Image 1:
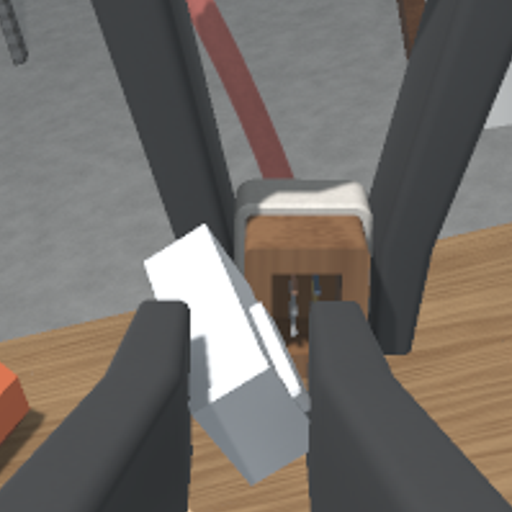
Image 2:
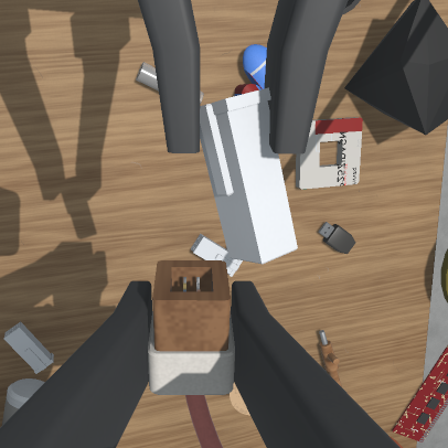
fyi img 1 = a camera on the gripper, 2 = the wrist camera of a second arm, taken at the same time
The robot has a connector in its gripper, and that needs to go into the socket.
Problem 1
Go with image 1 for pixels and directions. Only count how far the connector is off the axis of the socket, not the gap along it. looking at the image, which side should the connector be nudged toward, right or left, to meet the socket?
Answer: right
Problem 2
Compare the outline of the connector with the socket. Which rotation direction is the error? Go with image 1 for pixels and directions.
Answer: Counterclockwise
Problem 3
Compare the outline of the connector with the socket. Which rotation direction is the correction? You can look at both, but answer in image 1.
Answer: Clockwise
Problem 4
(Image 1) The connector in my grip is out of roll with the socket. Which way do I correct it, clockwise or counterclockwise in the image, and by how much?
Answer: Clockwise, by 31°.
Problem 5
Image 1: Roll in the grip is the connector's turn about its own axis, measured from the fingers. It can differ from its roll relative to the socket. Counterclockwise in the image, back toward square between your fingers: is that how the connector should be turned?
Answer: No
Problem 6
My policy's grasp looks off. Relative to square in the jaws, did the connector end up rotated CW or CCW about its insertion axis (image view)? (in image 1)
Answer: CCW
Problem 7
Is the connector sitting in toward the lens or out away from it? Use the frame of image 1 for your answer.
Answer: in
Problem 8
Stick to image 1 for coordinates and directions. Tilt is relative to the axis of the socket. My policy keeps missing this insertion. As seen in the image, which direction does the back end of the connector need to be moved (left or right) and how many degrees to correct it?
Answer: Left, 15 degrees
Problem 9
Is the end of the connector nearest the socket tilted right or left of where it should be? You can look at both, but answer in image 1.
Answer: left
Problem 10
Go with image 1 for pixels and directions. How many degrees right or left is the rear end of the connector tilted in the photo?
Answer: 15° right.
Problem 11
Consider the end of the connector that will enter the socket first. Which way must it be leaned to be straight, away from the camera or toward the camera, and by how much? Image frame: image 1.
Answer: Away from the camera, 11°
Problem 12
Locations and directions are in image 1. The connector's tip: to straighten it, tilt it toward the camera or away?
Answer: Away, by 11°.
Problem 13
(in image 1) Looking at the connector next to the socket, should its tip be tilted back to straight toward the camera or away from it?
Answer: Its tip should be tilted back away from the camera.
